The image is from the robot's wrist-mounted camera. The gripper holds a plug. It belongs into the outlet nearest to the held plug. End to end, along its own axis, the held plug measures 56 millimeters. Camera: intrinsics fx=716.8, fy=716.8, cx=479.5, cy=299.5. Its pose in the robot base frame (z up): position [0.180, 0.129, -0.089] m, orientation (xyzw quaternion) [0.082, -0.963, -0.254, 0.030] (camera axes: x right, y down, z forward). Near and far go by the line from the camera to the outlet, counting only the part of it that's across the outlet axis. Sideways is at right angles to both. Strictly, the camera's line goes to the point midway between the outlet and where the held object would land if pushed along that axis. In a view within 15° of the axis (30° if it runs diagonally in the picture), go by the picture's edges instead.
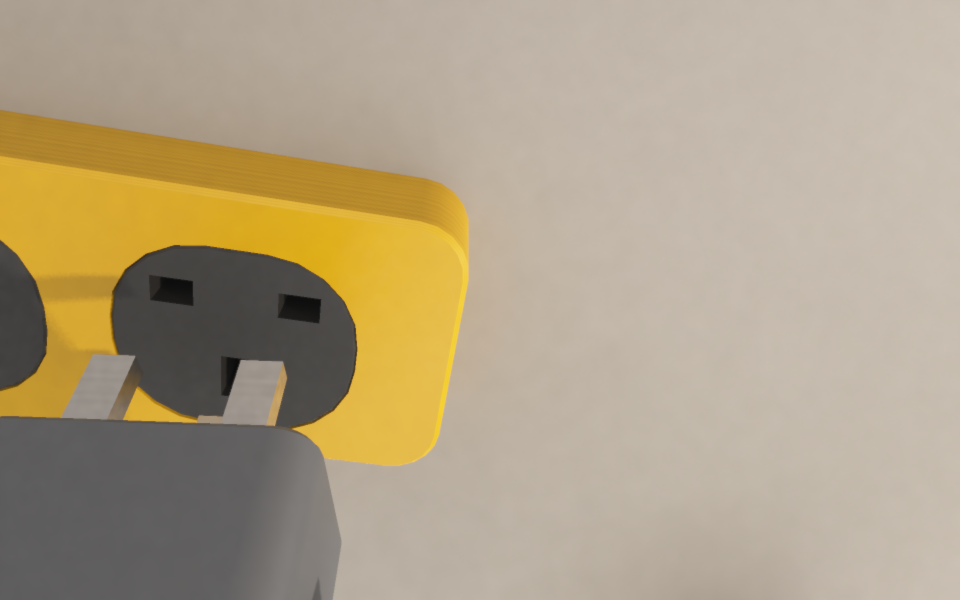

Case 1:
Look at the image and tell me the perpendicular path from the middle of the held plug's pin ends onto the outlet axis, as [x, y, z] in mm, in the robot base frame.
[0.0, -0.2, 0.0]
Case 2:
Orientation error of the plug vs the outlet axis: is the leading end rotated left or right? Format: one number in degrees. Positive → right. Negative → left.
-6.7
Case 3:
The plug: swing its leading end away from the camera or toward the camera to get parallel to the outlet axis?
away
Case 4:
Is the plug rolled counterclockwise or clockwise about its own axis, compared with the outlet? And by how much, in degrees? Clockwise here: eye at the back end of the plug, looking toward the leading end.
counterclockwise, 7.6°
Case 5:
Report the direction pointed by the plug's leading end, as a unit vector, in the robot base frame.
[0.02, -0.28, -0.96]
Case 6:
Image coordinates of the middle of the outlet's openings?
(235, 344)
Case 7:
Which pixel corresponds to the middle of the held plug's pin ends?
(207, 400)
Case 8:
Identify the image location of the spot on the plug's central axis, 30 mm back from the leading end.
(143, 585)
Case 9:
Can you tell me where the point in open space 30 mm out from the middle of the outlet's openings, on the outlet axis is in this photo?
(177, 457)
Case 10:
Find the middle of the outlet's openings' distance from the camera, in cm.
13.8 cm
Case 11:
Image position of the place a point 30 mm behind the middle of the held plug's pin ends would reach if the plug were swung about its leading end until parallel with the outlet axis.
(131, 548)
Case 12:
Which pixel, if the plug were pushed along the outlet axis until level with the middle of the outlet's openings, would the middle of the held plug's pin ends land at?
(235, 345)
